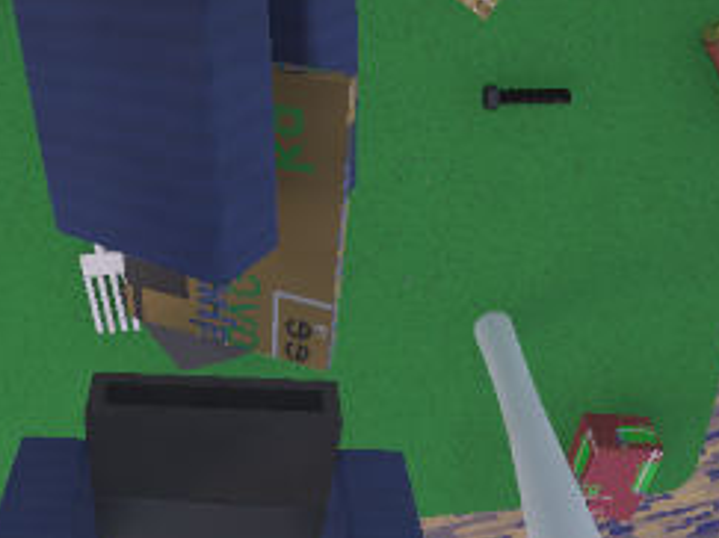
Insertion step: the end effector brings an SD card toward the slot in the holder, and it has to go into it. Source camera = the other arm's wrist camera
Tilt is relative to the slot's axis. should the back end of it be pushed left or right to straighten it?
right
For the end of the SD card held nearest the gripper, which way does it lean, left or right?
left
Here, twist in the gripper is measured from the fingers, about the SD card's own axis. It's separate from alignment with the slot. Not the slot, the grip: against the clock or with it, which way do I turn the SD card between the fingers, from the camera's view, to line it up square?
with
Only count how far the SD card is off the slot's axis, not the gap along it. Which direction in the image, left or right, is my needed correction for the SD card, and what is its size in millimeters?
Left, 1 mm
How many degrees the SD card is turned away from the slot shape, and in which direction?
24° clockwise
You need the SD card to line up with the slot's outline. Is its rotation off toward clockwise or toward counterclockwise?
It's off toward clockwise.
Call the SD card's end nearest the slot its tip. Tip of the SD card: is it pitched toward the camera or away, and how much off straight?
Away, 2°
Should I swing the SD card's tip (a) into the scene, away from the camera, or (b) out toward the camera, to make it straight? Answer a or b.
b
